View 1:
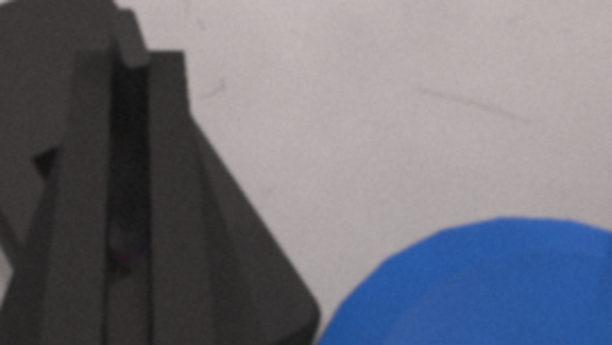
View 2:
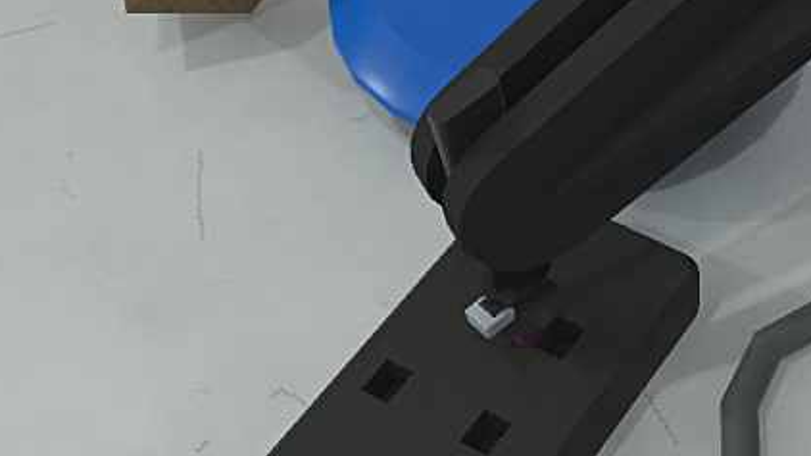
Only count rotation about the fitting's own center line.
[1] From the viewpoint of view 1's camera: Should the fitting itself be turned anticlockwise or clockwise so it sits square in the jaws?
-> clockwise
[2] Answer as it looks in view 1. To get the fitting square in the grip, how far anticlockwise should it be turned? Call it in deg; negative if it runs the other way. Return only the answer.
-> -15
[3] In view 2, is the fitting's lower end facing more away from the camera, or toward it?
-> away
